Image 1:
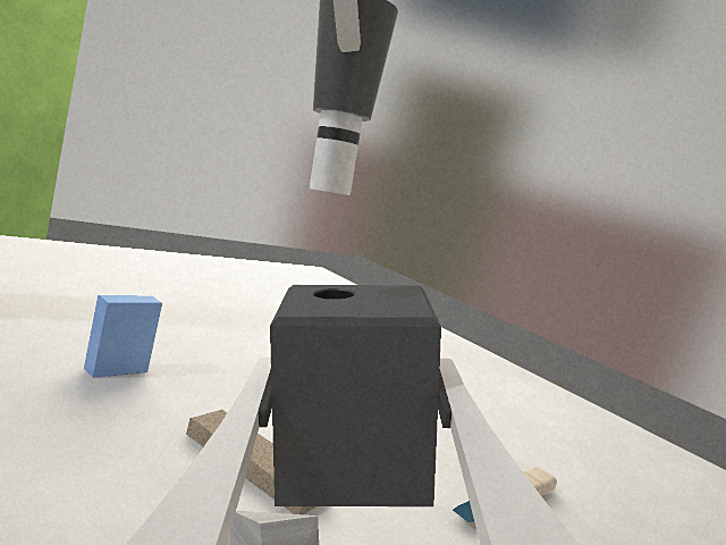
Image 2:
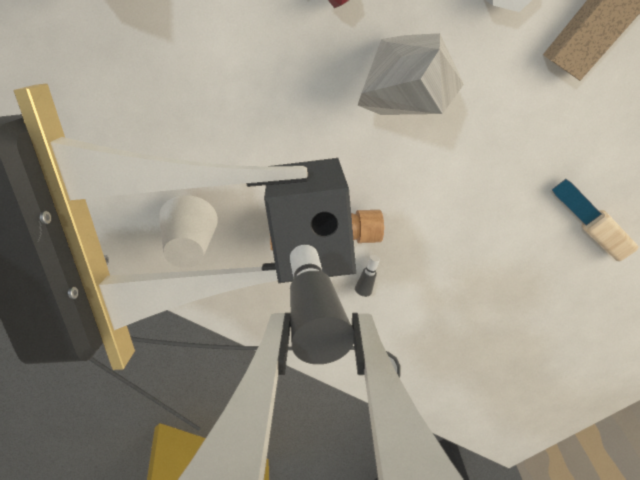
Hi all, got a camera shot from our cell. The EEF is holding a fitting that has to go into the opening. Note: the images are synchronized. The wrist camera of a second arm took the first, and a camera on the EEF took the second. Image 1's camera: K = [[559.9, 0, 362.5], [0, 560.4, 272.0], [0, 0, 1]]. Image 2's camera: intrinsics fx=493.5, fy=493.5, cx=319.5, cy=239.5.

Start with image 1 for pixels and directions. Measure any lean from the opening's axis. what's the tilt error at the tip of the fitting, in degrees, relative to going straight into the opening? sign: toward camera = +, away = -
+4°

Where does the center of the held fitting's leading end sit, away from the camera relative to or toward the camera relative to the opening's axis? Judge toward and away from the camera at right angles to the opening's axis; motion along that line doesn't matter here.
toward

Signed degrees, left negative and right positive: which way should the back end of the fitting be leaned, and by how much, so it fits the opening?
-9°

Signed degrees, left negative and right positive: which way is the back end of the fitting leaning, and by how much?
+9°

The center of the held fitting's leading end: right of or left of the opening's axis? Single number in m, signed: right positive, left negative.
-0.001
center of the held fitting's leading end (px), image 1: [329, 191]
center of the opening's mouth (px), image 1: [334, 293]
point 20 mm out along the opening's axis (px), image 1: [334, 212]
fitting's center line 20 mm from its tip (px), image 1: [344, 100]
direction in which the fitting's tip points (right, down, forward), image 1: [-0.16, 0.98, 0.13]
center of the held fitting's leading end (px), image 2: [303, 255]
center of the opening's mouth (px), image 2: [324, 224]
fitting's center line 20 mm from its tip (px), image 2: [312, 294]
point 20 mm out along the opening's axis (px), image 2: [328, 247]
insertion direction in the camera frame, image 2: [-0.06, -0.41, 0.91]
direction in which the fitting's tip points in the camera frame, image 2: [-0.16, -0.54, 0.83]
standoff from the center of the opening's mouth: 0.026 m
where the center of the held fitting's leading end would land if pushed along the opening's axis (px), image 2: [301, 225]
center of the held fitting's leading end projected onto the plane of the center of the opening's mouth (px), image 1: [330, 302]
